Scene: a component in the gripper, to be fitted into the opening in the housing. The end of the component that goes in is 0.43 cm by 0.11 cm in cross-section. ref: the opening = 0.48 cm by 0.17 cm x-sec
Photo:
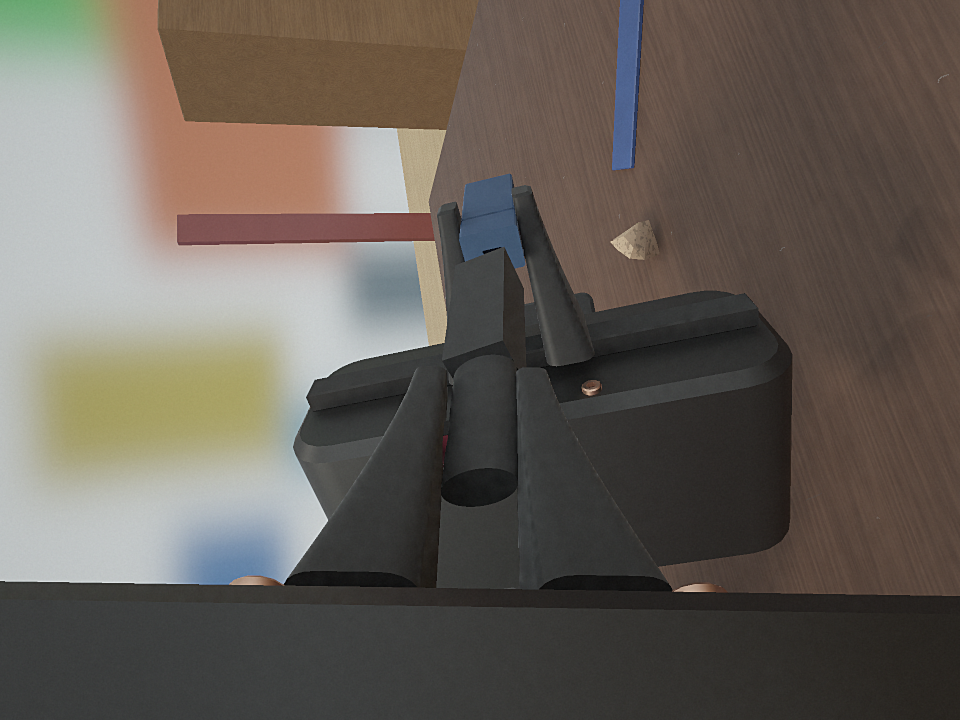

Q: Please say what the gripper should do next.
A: Swing the component's rear end 5 deg nearer to the camera, pivoting on its tip. Twist it 10 deg clockwise, as seen from its rear end. Shift the component 6 mm further from the camera. Then push it straight in.
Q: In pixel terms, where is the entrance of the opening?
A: [492, 252]
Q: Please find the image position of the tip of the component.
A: [491, 254]
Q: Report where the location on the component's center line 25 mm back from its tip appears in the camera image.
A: [487, 320]
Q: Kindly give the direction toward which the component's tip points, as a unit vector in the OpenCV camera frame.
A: [0.04, -0.62, 0.78]
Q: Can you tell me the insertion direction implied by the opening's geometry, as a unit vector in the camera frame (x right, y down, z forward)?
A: [0.01, -0.55, 0.83]
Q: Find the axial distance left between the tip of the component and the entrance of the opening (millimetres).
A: 14
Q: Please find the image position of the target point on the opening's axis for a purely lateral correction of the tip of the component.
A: [492, 277]
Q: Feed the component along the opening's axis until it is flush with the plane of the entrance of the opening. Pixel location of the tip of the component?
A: [491, 229]
